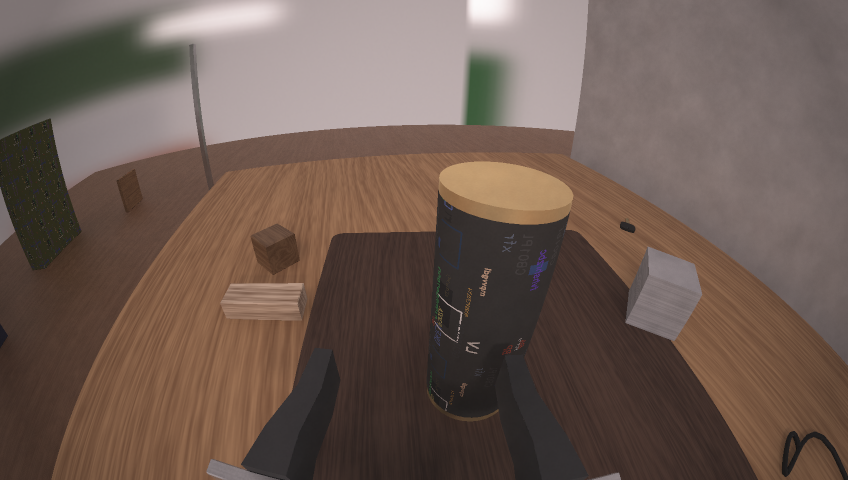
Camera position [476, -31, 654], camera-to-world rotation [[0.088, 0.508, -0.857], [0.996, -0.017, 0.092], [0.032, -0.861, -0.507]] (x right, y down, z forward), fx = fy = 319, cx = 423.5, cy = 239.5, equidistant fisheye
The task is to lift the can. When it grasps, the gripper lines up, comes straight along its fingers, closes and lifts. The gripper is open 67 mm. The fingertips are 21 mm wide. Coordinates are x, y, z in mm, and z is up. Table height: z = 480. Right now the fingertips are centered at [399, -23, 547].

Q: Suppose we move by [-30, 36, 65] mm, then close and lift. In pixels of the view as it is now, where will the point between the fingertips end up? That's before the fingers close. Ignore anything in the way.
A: [511, 189]

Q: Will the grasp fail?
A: No
